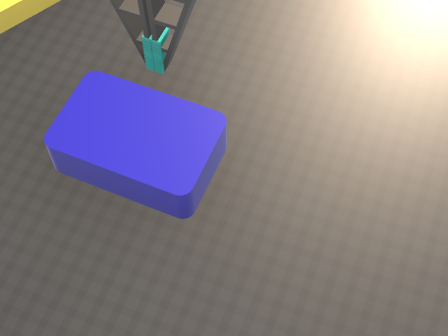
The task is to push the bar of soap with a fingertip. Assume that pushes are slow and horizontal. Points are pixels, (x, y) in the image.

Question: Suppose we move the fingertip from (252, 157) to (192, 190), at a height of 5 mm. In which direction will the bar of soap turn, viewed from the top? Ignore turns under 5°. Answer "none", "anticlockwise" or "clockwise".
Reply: clockwise
